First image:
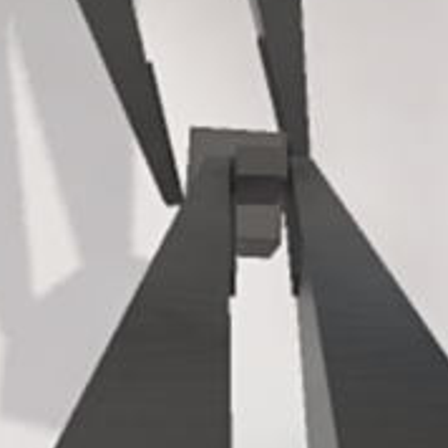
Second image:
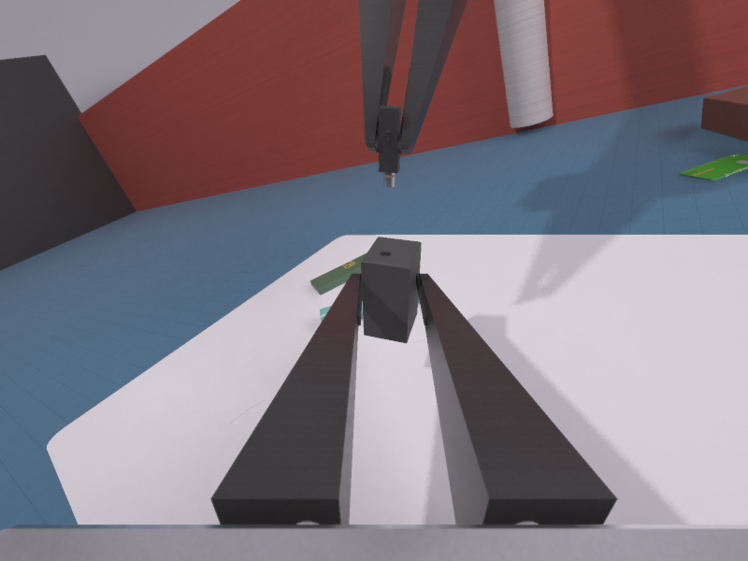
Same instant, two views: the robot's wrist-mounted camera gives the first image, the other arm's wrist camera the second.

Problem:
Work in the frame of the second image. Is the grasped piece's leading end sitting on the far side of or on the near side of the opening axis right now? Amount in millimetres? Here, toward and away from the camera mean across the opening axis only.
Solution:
10.0 mm to the far side
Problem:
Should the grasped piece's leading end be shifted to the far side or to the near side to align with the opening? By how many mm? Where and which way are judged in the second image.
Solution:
10.0 mm to the near side
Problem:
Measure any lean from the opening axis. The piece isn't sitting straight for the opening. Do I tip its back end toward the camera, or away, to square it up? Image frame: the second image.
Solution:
Away
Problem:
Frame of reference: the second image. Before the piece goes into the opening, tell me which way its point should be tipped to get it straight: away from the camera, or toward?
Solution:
Toward
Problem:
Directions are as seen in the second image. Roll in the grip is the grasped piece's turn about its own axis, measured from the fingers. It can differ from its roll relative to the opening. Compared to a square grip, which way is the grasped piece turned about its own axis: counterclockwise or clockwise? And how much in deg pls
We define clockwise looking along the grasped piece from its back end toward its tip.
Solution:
0.0 degrees
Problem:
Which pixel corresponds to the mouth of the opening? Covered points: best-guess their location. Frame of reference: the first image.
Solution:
(246, 165)
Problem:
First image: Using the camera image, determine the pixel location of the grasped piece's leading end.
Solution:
(255, 198)
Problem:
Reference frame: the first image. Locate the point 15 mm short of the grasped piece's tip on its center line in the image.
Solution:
(258, 180)
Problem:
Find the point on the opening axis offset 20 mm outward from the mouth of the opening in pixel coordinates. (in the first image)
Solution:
(250, 146)
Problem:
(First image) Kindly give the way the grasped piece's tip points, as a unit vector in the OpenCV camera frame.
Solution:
[-0.03, 0.22, 0.98]
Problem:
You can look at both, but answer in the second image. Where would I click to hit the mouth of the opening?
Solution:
(385, 253)
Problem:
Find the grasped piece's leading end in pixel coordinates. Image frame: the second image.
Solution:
(389, 185)
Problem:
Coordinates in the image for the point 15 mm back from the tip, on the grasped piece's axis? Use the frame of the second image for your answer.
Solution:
(389, 146)
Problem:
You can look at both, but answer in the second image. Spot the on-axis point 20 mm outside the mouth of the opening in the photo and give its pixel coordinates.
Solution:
(385, 207)
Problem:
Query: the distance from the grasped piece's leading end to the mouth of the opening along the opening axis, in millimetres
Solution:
24.9
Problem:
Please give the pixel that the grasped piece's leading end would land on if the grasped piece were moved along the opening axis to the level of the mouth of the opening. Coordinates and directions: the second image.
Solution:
(388, 242)
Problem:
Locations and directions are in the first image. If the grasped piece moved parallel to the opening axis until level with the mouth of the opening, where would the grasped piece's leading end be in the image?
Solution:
(249, 215)
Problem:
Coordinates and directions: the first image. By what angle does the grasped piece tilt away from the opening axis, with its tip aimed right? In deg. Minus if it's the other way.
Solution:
0.7
